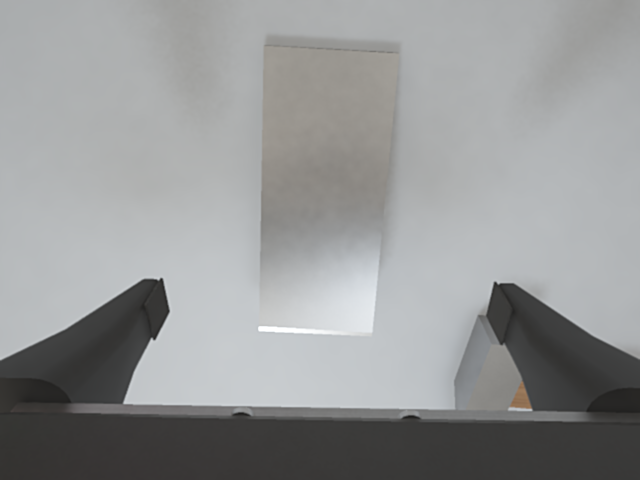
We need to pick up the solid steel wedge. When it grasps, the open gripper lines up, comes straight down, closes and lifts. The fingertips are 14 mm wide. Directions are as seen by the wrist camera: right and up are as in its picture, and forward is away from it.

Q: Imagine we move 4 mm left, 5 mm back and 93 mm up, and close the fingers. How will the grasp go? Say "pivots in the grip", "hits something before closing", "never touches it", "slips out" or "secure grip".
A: never touches it

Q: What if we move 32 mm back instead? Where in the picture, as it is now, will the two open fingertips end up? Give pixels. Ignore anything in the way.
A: (125, 309) and (536, 315)

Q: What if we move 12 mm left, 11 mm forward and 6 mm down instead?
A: (144, 306) and (444, 310)

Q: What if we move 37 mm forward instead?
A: (197, 284) and (455, 287)

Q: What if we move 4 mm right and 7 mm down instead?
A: (178, 315) and (500, 320)

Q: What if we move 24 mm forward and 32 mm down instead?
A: (188, 367) and (465, 371)
